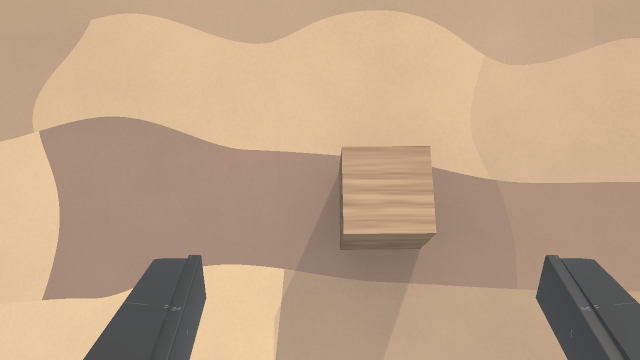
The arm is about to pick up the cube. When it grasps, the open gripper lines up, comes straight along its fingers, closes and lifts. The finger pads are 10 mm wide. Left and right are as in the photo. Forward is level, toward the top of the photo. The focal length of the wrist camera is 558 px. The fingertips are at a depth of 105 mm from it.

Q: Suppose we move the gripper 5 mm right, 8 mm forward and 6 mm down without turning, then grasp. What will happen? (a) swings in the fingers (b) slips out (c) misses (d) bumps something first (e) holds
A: c

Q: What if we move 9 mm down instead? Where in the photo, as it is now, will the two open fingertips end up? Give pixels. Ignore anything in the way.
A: (213, 281) and (522, 281)

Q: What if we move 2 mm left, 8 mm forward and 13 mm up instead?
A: (179, 220) and (550, 220)
